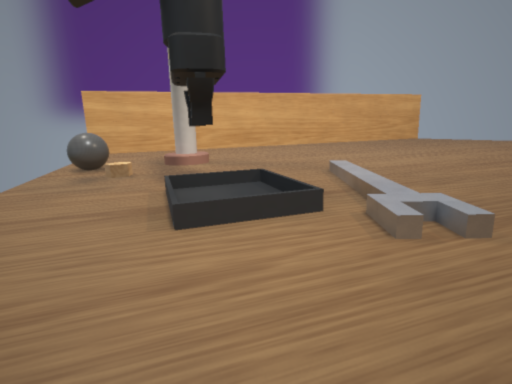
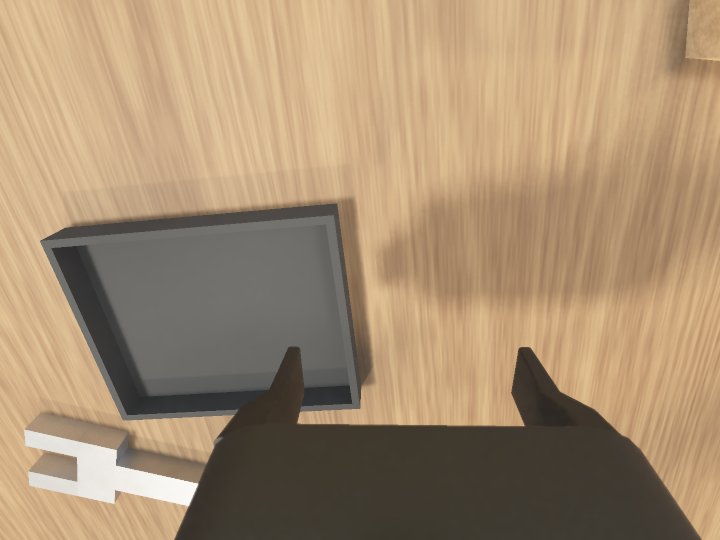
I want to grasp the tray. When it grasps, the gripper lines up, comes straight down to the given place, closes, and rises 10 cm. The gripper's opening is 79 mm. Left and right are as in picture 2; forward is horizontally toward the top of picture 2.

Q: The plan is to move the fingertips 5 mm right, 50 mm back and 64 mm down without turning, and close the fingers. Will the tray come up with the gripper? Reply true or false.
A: true

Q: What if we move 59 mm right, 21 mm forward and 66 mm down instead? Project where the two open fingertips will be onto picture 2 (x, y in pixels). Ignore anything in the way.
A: (441, 253) and (605, 252)

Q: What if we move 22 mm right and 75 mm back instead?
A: (359, 503) and (537, 506)

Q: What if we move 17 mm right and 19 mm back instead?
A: (349, 408) and (552, 410)

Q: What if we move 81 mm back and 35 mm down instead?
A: (321, 448) and (471, 450)

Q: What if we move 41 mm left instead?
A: (195, 367) and (403, 368)

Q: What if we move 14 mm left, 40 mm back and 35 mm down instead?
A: (290, 388) and (451, 389)
